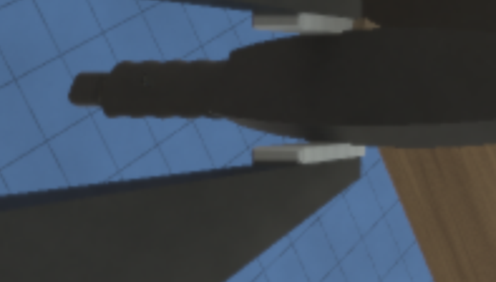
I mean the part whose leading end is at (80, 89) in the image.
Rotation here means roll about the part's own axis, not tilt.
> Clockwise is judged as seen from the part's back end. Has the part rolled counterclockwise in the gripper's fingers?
No

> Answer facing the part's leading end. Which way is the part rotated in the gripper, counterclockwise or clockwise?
Counterclockwise
